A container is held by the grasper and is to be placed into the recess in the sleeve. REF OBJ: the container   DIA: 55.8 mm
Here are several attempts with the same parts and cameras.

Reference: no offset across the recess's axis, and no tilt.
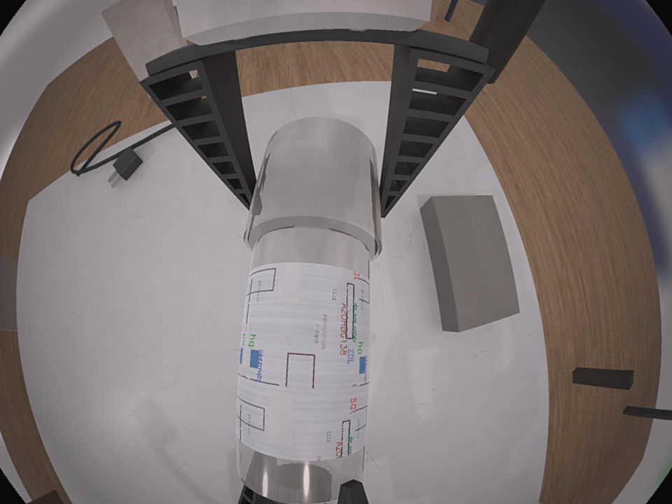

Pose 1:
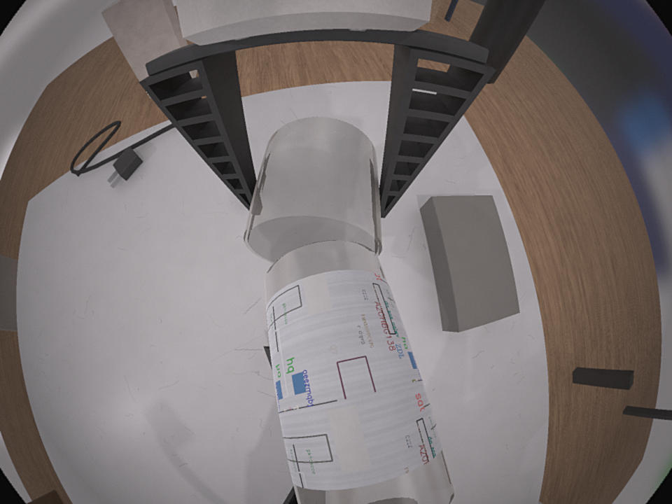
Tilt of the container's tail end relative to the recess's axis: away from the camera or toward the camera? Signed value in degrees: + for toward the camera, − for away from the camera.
17
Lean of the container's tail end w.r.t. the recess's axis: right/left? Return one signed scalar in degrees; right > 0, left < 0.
13
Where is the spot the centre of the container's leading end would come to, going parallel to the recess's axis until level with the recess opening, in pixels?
(324, 253)

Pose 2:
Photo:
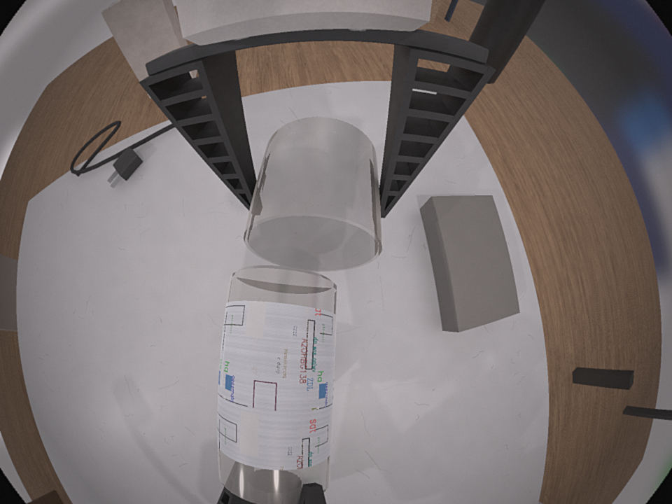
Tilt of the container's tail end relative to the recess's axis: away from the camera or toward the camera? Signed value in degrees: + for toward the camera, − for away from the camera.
0
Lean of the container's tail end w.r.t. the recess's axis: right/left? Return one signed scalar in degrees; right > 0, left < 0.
0
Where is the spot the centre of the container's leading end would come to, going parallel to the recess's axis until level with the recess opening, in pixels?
(286, 258)

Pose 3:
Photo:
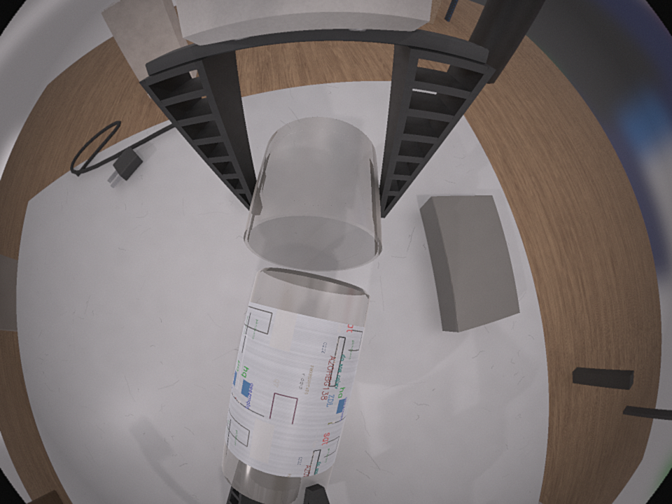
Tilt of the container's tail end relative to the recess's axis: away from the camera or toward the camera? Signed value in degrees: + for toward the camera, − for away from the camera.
-7
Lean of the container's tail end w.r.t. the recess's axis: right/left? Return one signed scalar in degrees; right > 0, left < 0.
-8
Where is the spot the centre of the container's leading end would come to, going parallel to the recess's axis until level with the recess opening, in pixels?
(316, 254)

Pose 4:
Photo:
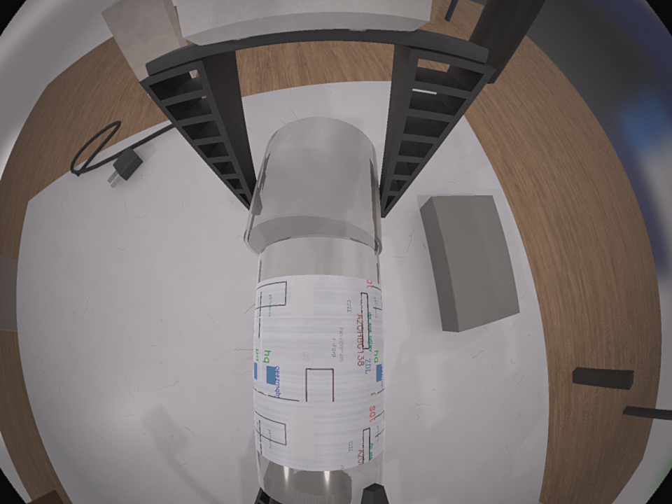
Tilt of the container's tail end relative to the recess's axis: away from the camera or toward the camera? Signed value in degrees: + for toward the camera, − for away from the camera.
-2
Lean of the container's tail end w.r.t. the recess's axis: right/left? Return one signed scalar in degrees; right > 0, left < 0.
3
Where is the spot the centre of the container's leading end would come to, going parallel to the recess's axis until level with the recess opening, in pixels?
(320, 248)

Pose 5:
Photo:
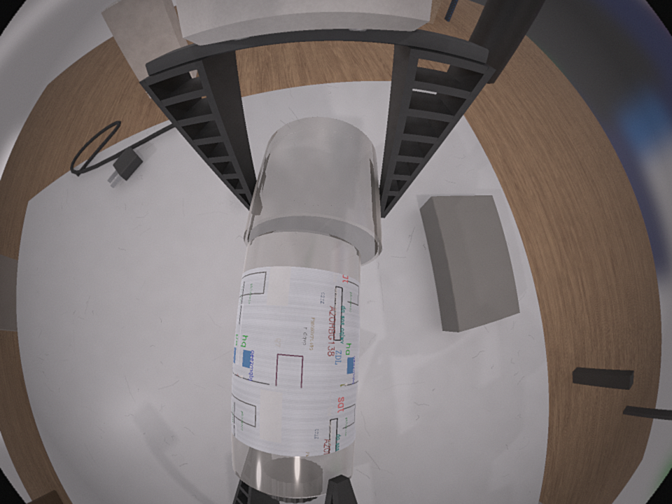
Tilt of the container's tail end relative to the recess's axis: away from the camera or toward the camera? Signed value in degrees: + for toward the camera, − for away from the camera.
-2
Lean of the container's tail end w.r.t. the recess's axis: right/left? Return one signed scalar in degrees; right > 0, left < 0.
0
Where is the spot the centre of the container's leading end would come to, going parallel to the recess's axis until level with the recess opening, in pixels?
(304, 251)

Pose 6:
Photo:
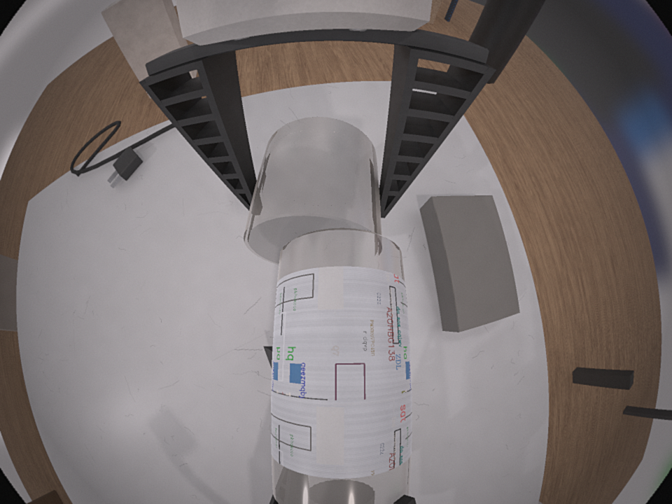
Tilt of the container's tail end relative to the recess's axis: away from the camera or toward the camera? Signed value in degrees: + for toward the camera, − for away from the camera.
3
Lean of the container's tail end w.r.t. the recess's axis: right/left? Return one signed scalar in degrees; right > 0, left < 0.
2
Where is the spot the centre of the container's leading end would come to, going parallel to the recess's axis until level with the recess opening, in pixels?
(341, 247)

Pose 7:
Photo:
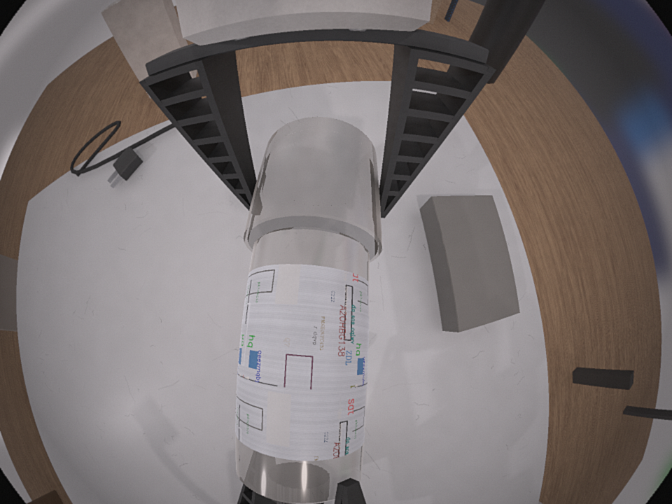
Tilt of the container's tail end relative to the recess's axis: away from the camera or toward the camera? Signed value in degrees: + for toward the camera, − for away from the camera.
0
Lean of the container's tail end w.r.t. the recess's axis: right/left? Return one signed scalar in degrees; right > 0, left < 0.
0
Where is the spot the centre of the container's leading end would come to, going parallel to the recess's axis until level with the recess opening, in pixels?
(311, 249)
